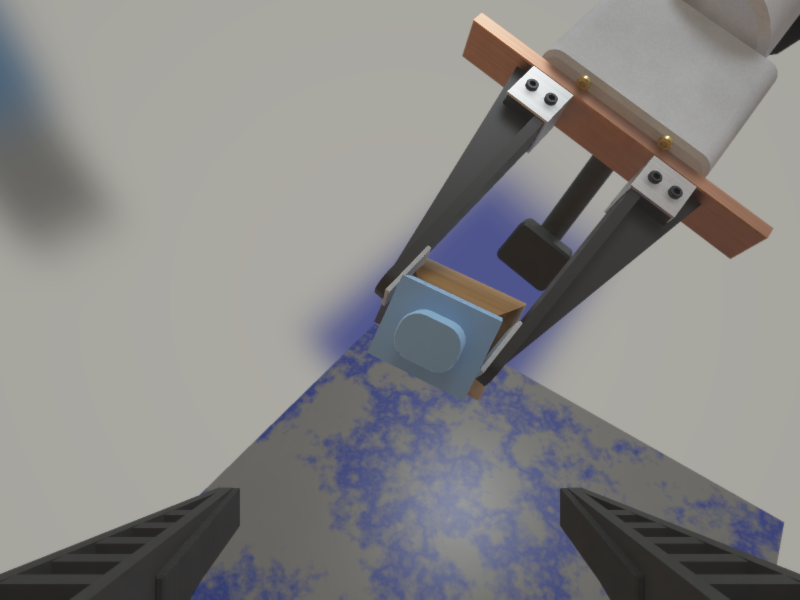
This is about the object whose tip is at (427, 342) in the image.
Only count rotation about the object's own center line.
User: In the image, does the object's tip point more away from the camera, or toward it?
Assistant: toward
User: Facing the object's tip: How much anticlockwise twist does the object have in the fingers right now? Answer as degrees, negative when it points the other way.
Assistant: 15
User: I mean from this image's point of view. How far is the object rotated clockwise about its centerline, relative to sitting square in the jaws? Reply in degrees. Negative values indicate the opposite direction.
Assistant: -15
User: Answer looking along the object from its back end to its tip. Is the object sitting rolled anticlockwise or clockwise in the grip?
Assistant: clockwise
